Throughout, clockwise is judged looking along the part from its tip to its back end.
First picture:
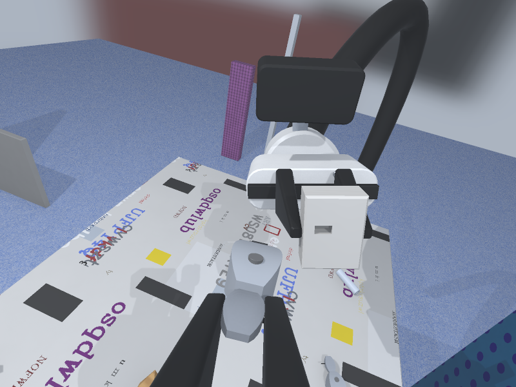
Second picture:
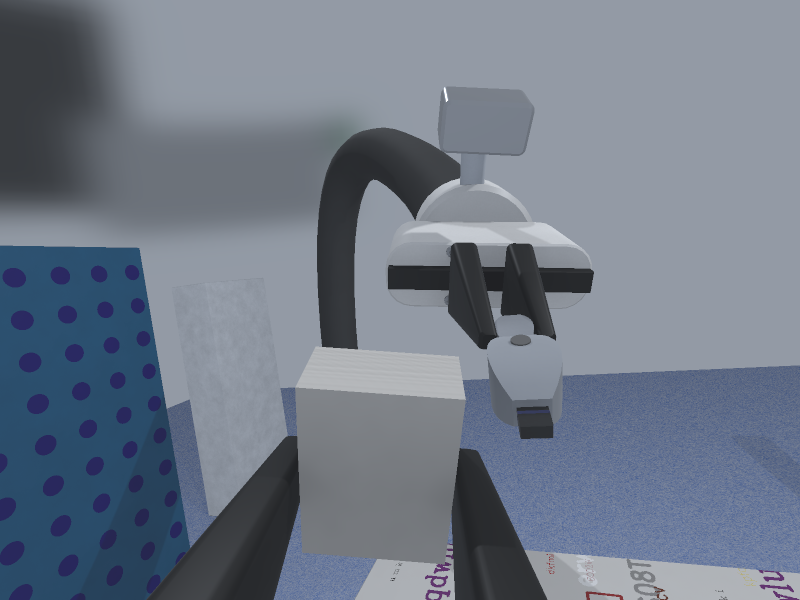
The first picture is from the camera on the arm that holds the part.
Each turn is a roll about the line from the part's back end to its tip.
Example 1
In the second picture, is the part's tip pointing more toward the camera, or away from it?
toward
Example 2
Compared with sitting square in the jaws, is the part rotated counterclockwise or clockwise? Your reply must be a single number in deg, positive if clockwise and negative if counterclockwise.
-9
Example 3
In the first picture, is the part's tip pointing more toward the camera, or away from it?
away
